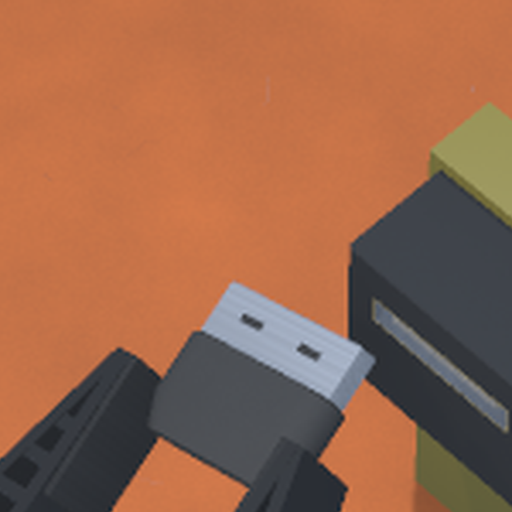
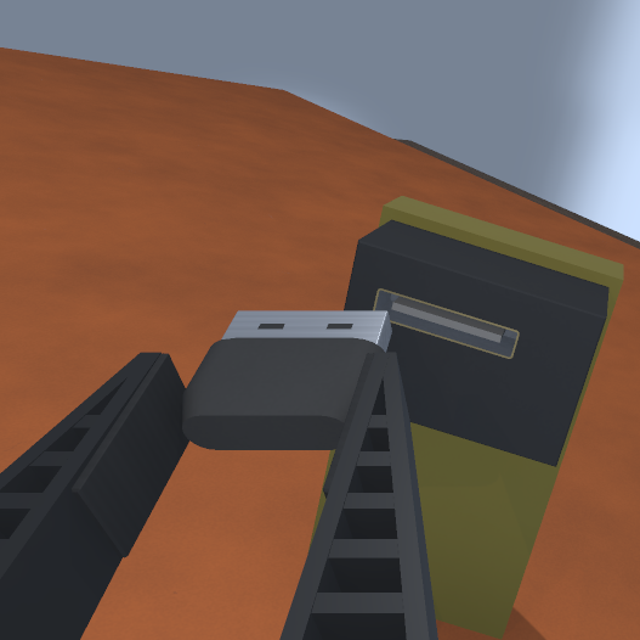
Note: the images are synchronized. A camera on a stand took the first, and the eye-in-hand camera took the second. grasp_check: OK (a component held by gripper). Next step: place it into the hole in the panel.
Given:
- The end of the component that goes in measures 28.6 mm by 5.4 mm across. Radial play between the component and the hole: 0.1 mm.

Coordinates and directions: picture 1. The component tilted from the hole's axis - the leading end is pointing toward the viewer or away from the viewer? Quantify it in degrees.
toward, 13°
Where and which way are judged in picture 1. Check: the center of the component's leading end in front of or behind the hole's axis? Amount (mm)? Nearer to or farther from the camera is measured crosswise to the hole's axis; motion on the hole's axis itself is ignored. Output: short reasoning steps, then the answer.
Picture 1: leading end at (303,319), hole at (440,365)
Picture 2: leading end at (315,321), hole at (445,323)
Let g be the gap along the axis, d the offset away from picture 1's camera, and s the offset downward in picture 1
s ≈ -19.4 mm
In picture 1 it looks 11.9 mm out along the axis: 0.92 g + 0.39 d + 0.01 s = 11.9
In picture 2 it looks 13.8 mm out along the axis: 0.42 g + 0.91 d + 0.06 s = 13.8
Solving: g = 7.7 mm, d = 12.9 mm
Answer: behind, 12.9 mm
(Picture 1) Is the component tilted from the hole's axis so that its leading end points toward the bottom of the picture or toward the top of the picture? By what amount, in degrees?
up, 17°
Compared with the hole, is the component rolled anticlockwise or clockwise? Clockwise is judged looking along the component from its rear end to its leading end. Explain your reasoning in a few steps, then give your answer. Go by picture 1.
Across its leading end, its midline runs from (239,286) to (369,353)
Matched to the hole, that would run from (231,277) to (377,362)
So it's rolled about 16° anticlockwise
Answer: anticlockwise
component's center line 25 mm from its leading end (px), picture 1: (218,450)
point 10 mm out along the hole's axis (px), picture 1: (395,403)
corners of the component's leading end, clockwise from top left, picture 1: (232,279), (362,346), (376,360), (247,294)
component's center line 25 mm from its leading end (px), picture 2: (272,421)
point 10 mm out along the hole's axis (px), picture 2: (432,342)
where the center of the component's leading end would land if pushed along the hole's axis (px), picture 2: (331,308)
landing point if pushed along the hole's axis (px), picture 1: (337,291)
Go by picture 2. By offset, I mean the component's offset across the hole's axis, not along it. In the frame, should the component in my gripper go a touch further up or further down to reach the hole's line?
down
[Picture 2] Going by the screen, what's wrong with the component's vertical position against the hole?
It's high
